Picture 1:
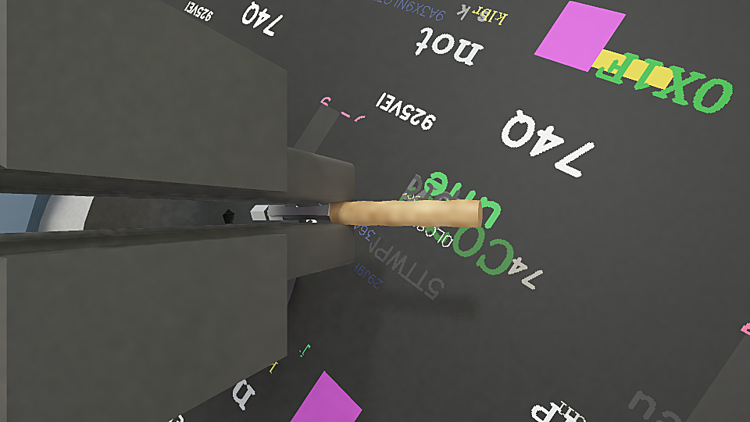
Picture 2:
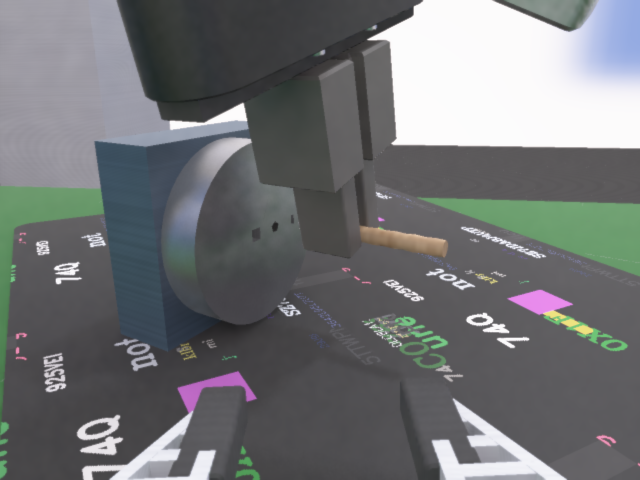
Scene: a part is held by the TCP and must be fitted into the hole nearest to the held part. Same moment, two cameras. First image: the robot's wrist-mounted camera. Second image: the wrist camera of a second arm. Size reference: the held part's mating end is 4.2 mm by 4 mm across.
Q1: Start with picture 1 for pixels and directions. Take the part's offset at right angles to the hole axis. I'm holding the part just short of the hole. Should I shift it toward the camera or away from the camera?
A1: I should shift it away from the camera.
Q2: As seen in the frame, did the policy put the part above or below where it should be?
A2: Above
